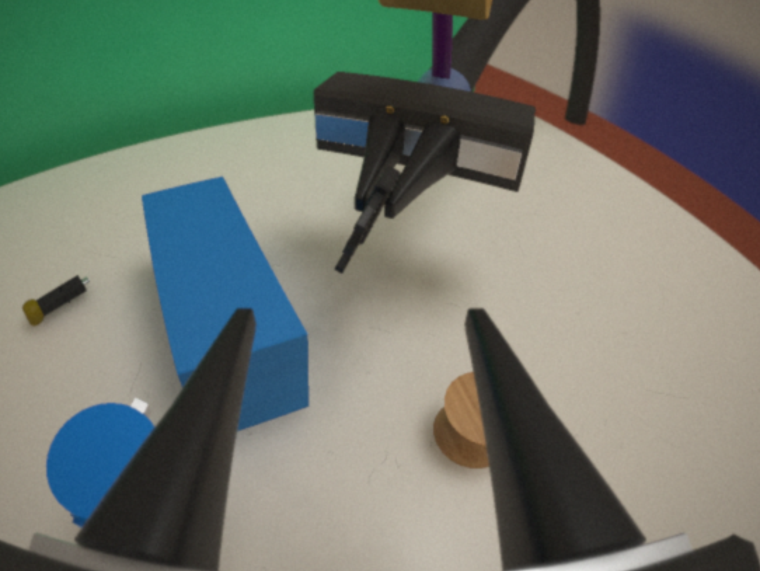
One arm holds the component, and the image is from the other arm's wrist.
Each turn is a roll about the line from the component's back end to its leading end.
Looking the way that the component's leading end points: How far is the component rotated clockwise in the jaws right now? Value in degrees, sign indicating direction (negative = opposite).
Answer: -20
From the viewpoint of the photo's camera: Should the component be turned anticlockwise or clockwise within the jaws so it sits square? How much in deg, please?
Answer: anticlockwise, 20°
